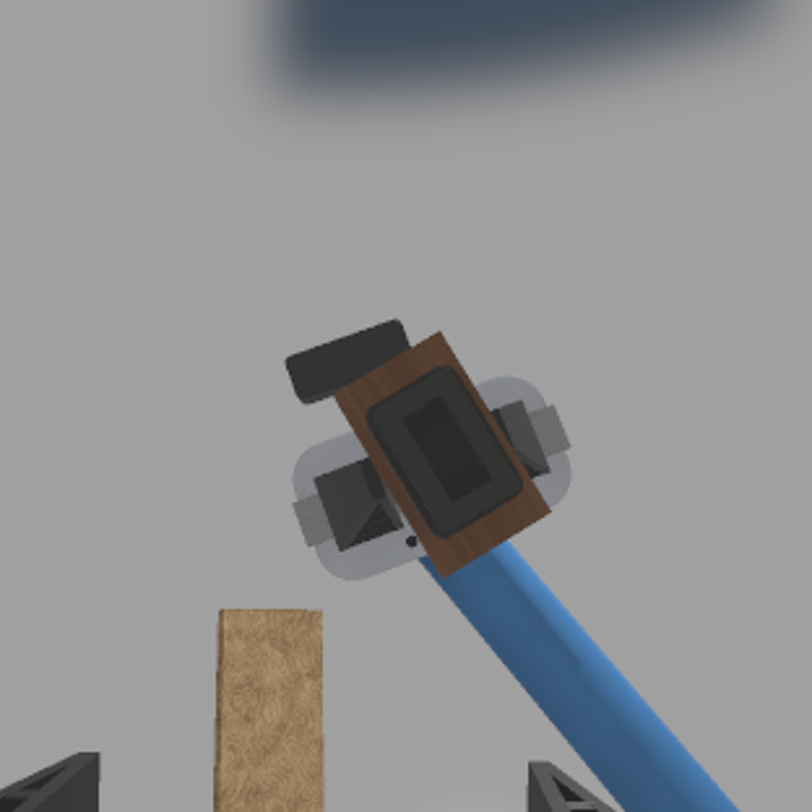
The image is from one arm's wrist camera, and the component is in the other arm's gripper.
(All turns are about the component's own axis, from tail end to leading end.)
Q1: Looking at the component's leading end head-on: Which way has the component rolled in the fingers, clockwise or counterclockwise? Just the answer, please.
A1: Counterclockwise
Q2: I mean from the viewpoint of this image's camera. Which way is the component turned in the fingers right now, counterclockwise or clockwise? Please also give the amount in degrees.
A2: 10° counterclockwise
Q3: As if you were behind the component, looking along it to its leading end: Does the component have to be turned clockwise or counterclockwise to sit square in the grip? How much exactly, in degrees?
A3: 10° counterclockwise
